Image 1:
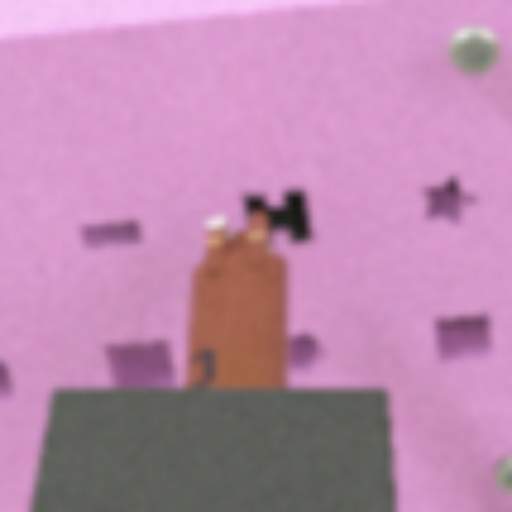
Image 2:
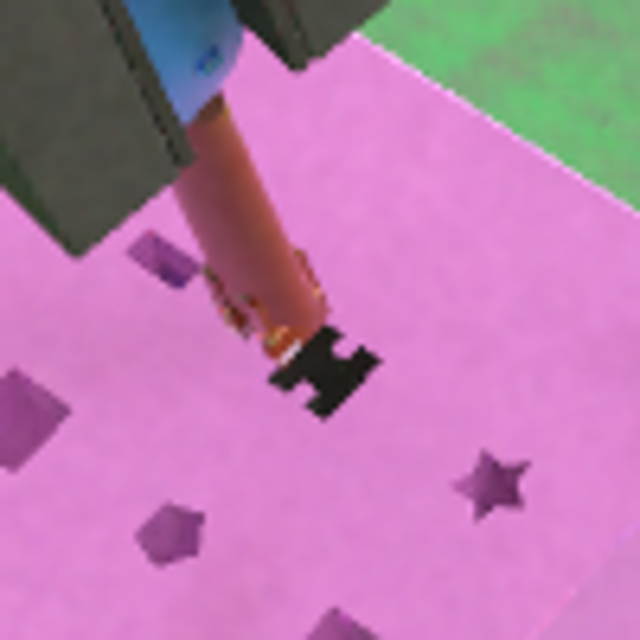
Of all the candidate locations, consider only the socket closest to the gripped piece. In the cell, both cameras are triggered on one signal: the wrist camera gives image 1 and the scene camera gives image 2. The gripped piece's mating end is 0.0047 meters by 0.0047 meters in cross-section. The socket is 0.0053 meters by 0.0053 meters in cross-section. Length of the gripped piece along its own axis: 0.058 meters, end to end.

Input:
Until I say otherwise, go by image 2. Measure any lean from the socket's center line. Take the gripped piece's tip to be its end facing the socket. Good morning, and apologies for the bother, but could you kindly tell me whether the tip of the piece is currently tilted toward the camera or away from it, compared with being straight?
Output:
Away
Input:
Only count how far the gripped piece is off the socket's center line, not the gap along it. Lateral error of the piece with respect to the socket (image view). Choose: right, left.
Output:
Left
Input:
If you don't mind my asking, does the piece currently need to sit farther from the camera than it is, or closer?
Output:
closer
